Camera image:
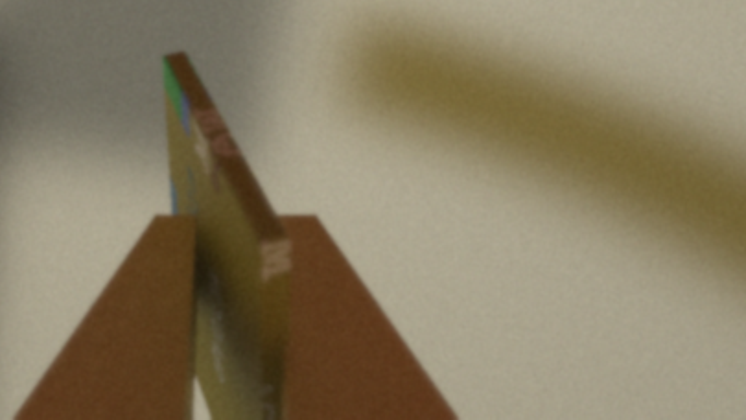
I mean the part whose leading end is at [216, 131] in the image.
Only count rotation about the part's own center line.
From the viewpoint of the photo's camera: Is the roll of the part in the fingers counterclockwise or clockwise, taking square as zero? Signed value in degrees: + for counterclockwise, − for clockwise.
19
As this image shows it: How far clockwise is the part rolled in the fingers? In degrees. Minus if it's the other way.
-19
